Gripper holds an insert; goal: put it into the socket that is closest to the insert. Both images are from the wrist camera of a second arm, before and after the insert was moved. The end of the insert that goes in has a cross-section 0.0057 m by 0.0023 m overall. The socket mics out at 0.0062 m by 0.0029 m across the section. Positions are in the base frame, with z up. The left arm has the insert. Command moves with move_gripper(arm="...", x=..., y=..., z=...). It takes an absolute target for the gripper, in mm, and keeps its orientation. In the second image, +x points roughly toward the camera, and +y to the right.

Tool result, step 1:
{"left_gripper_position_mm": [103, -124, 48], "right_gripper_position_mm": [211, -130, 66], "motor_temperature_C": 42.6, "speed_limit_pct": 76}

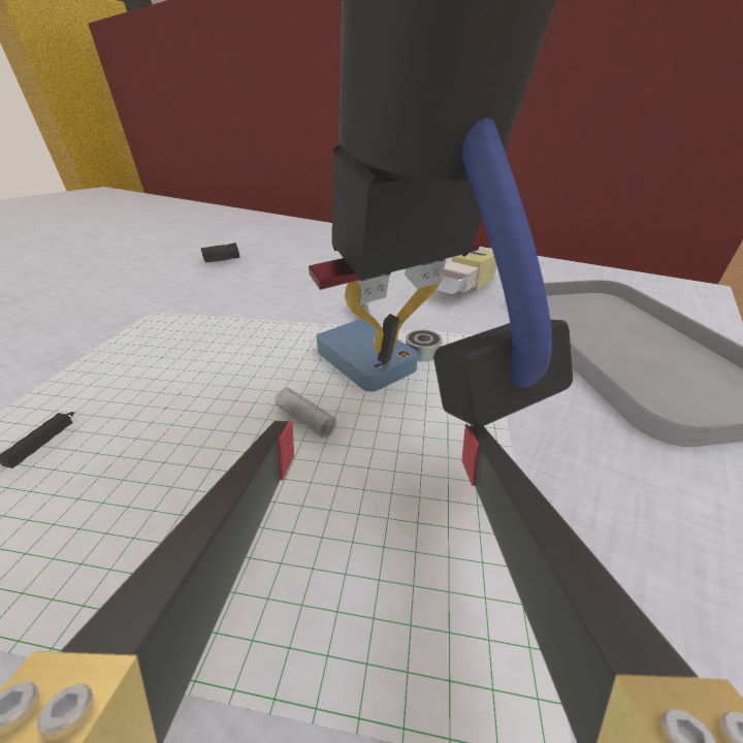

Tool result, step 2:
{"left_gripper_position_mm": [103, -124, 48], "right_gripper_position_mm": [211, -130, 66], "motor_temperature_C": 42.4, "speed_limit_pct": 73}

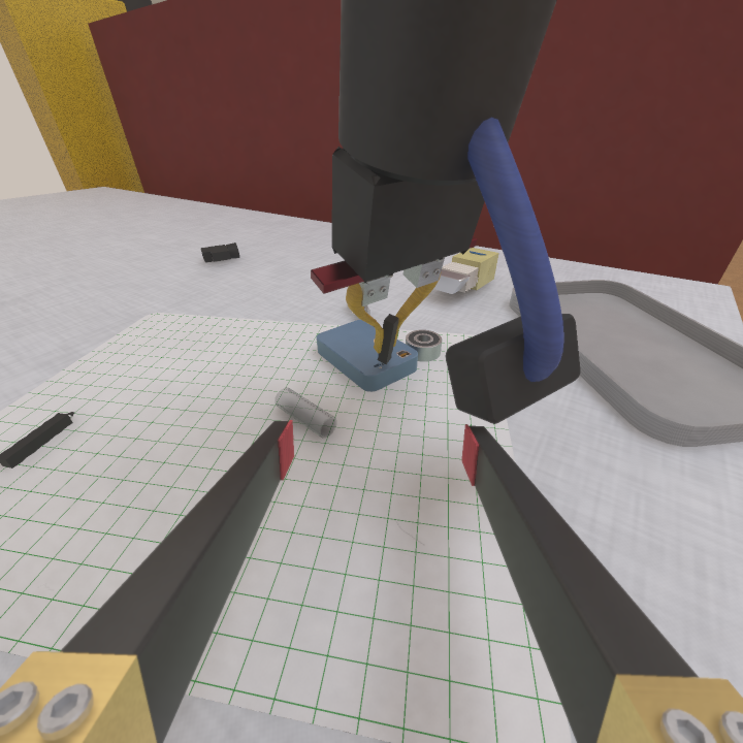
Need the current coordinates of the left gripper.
[103, -124, 48]
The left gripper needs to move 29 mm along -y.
move_gripper(arm="left", x=103, y=-153, z=48)
